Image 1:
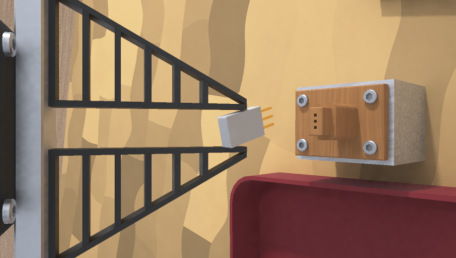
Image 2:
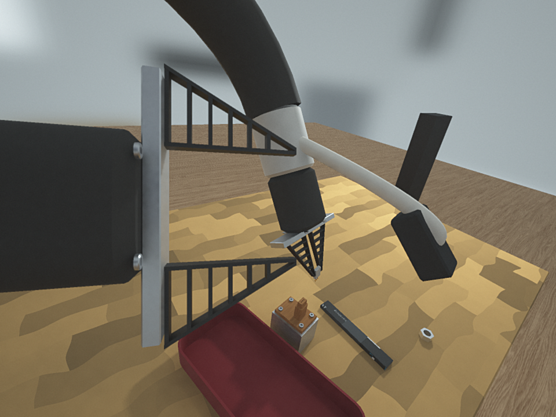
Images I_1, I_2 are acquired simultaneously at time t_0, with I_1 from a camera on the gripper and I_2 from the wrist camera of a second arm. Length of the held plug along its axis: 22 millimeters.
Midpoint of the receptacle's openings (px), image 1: (315, 121)
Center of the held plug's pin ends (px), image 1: (271, 115)
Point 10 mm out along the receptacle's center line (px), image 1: (301, 121)
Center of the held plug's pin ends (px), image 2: (316, 280)
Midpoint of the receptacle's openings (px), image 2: (302, 300)
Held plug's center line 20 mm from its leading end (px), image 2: (317, 269)
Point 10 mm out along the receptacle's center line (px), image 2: (303, 295)
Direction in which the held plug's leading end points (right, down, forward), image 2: [0.04, 0.78, 0.62]
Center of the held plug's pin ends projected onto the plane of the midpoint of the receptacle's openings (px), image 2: (310, 306)
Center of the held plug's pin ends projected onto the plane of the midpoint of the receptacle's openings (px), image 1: (342, 119)
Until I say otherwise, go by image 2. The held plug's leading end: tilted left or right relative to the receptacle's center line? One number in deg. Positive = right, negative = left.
5.9
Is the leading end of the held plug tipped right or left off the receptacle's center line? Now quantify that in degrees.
Right, 5.9°
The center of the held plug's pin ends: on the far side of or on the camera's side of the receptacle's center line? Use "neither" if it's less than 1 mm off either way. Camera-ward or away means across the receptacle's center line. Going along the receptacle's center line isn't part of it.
Camera's side
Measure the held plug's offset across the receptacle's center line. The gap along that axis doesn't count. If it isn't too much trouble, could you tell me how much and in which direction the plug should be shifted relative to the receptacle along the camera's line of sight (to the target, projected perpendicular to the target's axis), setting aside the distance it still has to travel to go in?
4.8 mm away from the camera
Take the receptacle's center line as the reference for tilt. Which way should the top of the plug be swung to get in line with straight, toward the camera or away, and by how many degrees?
Away from the camera, 12.5°
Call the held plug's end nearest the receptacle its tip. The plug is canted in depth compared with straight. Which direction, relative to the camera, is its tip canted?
Away from the camera
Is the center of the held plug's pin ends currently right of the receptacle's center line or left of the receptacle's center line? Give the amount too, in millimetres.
Right, 11.1 mm
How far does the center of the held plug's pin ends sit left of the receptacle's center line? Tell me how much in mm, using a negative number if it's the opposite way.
-11.1
